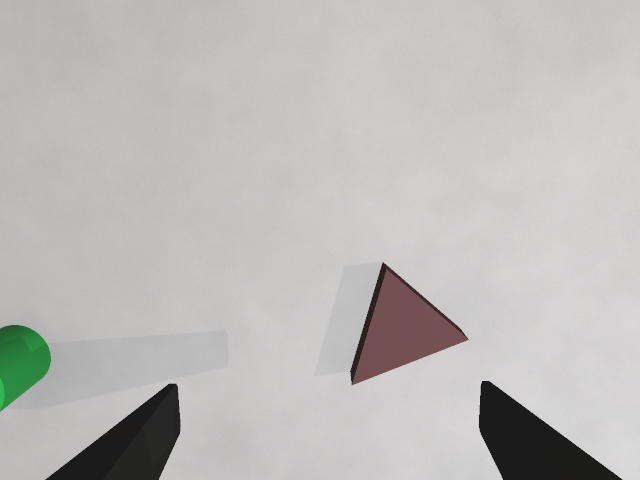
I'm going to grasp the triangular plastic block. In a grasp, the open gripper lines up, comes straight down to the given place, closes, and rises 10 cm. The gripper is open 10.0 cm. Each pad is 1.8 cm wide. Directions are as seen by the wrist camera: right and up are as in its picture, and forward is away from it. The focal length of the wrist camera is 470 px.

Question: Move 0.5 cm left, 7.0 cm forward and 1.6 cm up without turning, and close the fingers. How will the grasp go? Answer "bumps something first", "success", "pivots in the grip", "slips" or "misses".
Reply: bumps something first

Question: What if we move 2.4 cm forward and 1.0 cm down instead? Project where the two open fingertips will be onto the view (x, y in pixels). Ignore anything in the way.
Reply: (198, 410) and (458, 408)

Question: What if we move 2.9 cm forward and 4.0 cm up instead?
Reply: (201, 278) and (454, 276)

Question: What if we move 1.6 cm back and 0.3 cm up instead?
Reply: (163, 415) and (498, 413)
